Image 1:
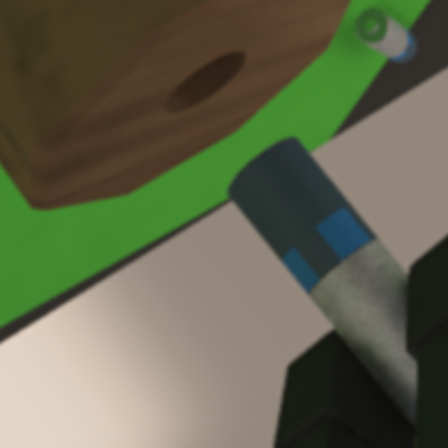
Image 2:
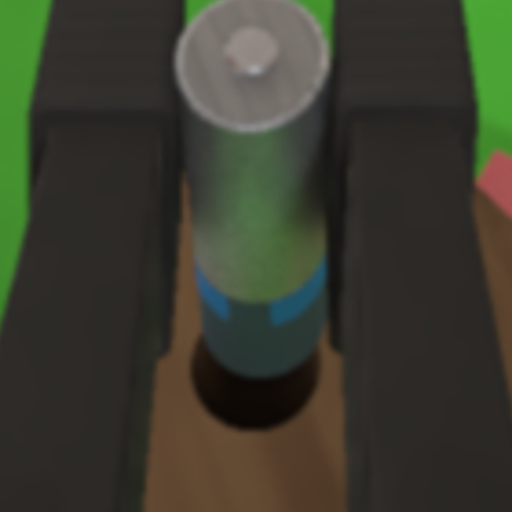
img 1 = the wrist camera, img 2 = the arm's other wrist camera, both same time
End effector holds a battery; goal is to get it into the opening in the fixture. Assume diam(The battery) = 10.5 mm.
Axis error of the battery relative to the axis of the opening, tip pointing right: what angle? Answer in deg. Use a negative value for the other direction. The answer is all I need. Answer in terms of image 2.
+4
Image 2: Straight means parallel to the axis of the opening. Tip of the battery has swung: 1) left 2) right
2
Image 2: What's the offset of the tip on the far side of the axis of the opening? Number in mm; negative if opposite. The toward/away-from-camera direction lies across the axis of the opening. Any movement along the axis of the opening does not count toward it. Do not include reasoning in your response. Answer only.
0
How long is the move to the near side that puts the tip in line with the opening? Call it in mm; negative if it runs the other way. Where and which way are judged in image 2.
0
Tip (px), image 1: (260, 164)
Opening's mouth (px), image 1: (205, 82)
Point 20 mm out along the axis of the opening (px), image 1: (305, 223)
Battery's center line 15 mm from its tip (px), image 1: (341, 264)
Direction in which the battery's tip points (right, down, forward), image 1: [-0.63, -0.78, 0.02]
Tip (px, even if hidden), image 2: (264, 314)
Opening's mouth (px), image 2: (256, 364)
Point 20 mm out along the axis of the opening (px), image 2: (266, 271)
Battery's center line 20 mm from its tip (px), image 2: (259, 210)
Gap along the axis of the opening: 11 mm
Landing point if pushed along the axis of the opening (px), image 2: (258, 366)
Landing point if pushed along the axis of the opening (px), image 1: (203, 83)
